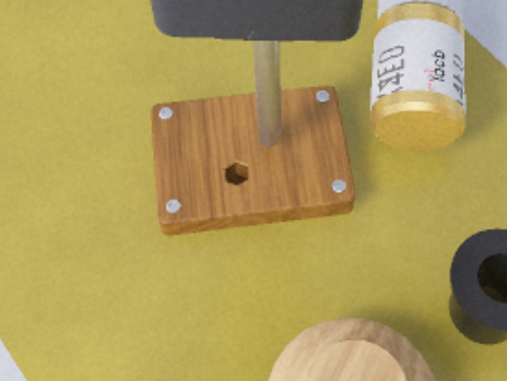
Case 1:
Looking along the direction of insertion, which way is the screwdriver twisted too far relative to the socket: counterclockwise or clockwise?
clockwise
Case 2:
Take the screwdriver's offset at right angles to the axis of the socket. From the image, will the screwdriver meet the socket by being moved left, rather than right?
Yes
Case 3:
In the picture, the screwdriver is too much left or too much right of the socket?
Too much right
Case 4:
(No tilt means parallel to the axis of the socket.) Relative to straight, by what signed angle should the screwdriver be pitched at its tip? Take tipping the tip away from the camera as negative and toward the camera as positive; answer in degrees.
-3°
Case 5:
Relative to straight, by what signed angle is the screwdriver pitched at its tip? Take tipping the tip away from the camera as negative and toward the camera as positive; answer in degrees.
+3°
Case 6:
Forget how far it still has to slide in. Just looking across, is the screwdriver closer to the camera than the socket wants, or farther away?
farther away
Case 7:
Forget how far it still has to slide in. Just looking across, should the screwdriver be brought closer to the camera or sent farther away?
closer
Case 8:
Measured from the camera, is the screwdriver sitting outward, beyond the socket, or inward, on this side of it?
Outward
